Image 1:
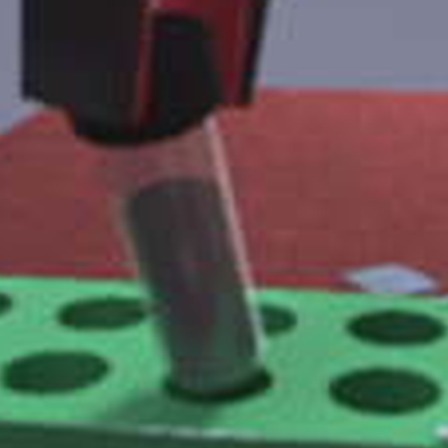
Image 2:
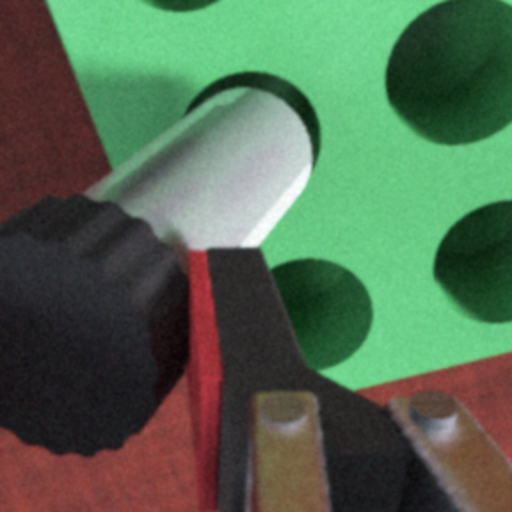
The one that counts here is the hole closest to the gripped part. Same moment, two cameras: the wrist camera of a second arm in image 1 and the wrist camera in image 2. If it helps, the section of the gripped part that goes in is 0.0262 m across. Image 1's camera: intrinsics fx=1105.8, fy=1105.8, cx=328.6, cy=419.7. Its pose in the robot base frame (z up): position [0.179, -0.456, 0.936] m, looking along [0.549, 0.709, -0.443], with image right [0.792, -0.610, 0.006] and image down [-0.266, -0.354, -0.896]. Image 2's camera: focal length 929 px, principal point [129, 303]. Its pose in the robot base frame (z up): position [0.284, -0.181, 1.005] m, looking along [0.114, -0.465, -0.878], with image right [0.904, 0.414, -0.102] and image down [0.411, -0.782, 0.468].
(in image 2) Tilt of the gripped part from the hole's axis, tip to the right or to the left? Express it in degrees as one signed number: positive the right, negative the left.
19
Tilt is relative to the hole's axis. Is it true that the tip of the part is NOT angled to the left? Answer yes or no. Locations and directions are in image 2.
yes
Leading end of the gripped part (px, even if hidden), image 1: [214, 358]
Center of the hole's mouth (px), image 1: [216, 380]
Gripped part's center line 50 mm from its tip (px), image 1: [168, 188]
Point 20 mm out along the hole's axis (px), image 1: [213, 307]
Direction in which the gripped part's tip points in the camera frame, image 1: [0.14, 0.72, 0.68]
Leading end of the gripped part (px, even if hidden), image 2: [248, 151]
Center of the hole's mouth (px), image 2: [249, 142]
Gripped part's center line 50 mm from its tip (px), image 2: [147, 249]
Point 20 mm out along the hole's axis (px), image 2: [250, 175]
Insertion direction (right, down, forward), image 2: [0.10, -0.47, 0.88]
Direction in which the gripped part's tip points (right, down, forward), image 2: [0.42, -0.44, 0.80]
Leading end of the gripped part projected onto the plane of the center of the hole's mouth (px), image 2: [248, 142]
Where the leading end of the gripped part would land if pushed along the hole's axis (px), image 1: [215, 381]
